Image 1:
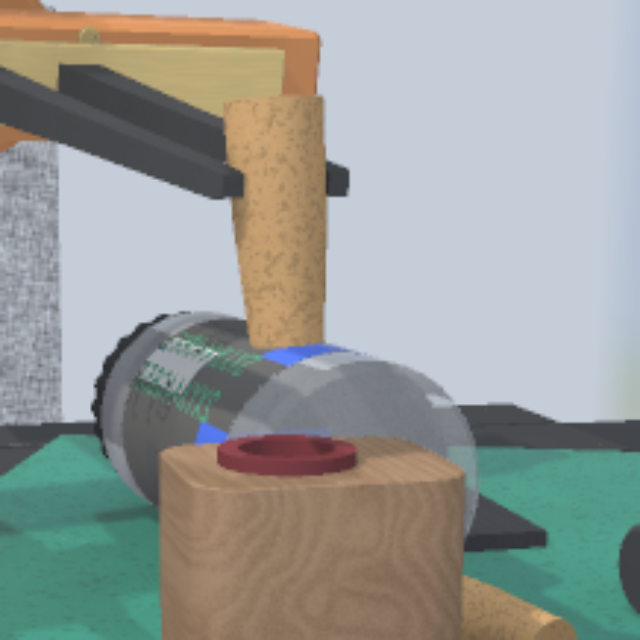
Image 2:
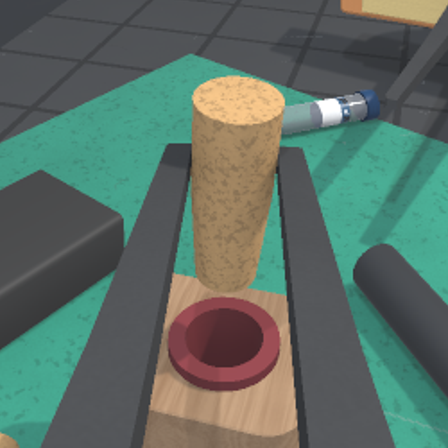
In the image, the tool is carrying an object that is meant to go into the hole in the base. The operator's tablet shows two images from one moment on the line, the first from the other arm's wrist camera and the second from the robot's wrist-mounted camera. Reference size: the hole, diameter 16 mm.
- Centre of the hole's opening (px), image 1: (287, 447)
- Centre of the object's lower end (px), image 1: (287, 343)
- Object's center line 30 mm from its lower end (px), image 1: (276, 156)
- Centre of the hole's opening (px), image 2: (224, 336)
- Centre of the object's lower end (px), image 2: (225, 270)
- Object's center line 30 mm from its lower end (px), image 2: (235, 141)
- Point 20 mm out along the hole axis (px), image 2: (226, 256)
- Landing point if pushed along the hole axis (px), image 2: (223, 337)
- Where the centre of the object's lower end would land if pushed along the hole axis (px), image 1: (286, 447)
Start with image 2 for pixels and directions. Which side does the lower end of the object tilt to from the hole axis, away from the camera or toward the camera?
Away
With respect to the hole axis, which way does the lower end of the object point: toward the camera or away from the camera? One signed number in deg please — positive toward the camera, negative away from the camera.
-3.6
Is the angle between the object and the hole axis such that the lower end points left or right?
Left
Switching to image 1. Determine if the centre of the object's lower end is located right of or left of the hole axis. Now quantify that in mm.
Left, 0.1 mm
